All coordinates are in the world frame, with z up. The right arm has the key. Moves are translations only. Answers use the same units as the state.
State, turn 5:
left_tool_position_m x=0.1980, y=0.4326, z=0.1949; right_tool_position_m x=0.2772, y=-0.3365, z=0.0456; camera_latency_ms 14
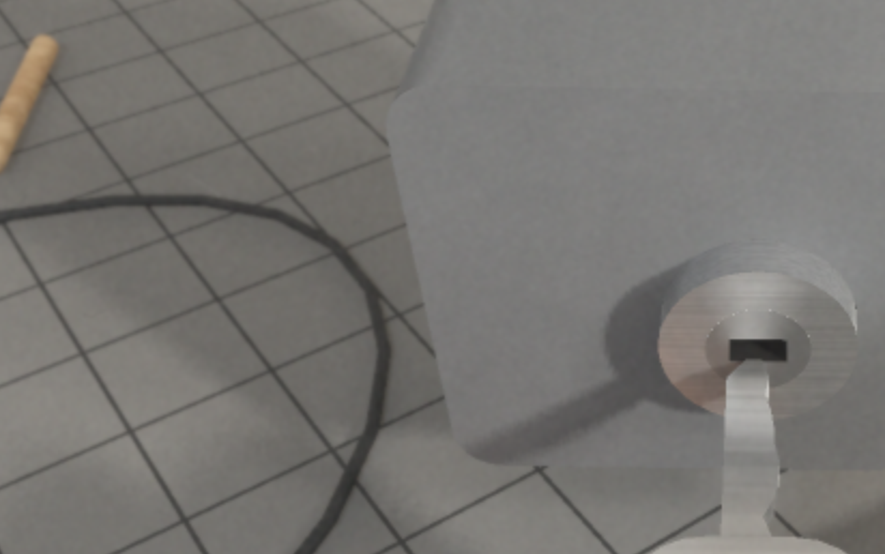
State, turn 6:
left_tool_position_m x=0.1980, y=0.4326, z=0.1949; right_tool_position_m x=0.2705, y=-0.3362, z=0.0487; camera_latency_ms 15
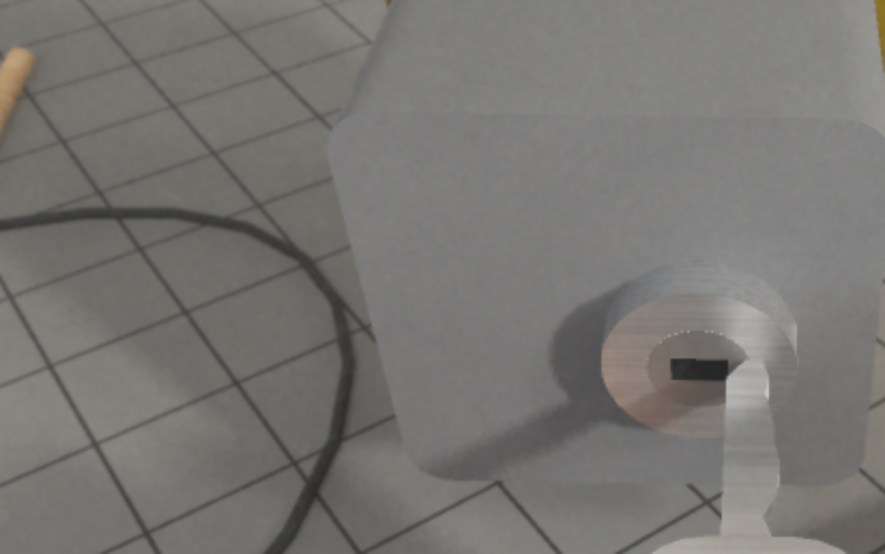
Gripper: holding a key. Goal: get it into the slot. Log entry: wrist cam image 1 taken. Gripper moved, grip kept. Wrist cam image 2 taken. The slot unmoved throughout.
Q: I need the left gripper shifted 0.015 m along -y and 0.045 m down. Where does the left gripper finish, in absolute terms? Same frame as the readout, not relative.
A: x=0.1980, y=0.4176, z=0.1499
